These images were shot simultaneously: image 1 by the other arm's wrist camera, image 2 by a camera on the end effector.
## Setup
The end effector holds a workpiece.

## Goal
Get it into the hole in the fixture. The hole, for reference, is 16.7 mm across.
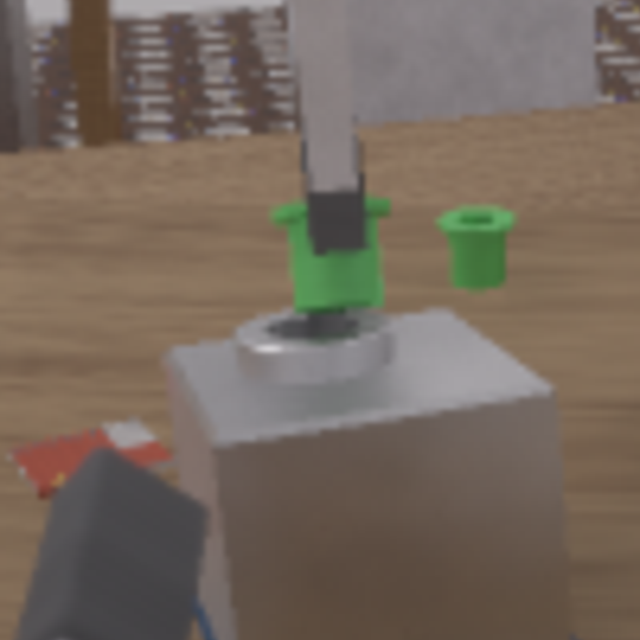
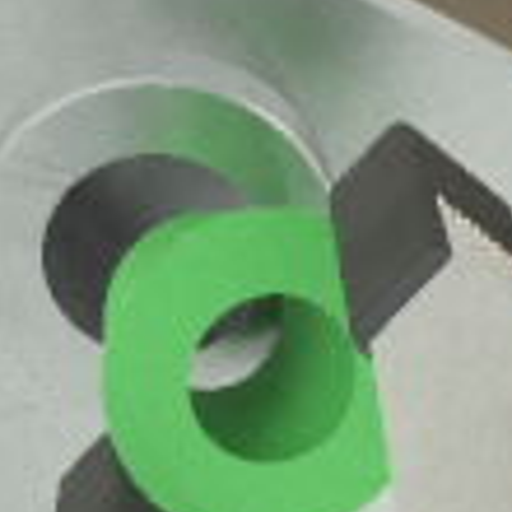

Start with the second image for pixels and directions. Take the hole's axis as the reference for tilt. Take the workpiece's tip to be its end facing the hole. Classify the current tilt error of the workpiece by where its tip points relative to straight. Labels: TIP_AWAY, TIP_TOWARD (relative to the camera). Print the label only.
TIP_AWAY
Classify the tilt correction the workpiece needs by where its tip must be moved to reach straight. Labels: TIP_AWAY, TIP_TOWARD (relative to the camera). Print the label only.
TIP_TOWARD
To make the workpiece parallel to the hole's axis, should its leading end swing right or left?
Right
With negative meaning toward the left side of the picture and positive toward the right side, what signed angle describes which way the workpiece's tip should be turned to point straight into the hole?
+12°
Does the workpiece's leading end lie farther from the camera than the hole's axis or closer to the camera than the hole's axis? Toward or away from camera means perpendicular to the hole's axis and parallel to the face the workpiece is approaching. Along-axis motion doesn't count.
Farther
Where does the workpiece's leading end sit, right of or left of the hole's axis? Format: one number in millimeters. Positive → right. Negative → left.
4.2
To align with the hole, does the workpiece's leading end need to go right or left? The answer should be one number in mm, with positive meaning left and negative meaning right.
4.2
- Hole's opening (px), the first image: (311, 326)
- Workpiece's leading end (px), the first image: (340, 308)
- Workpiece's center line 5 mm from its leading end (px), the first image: (337, 280)
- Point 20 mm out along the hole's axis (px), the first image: (300, 215)
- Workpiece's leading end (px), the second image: (210, 316)
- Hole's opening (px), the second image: (154, 258)
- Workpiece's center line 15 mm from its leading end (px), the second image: (260, 366)
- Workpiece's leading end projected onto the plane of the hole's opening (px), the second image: (210, 299)
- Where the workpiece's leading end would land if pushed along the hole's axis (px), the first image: (341, 323)
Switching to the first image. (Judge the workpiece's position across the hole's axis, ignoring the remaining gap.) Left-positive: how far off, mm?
-5.3 mm
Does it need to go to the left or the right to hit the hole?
left
